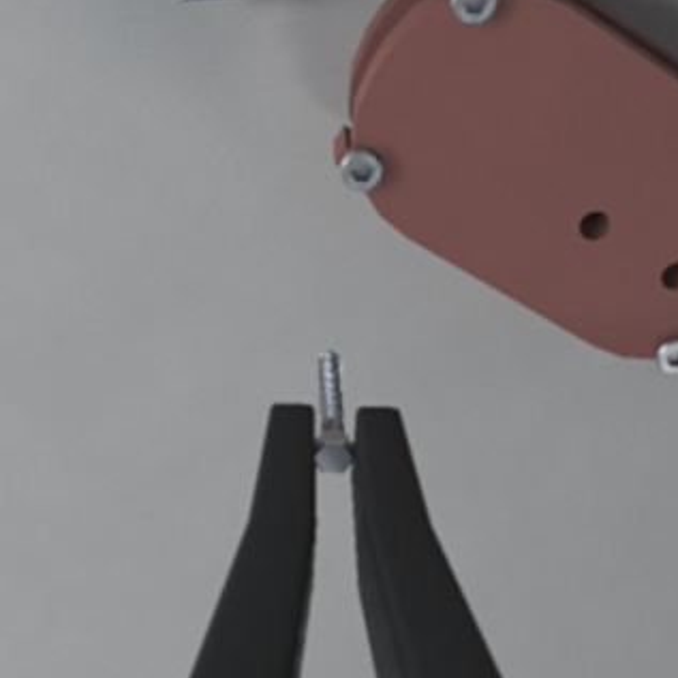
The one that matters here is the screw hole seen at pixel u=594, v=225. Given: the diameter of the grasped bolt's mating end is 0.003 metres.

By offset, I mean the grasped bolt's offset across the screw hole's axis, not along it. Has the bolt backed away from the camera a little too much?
Yes

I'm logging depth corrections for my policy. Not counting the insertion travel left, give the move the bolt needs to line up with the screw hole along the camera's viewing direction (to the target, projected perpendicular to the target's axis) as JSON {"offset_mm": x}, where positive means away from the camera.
{"offset_mm": -1.7}

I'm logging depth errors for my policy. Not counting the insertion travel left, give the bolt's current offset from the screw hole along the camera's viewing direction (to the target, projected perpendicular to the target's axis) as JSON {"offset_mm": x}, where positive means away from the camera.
{"offset_mm": 1.7}

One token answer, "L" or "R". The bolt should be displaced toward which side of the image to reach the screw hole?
R

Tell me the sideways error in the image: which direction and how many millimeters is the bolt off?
Left, 39.4 mm

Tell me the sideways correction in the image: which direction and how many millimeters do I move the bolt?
Right, 39.4 mm
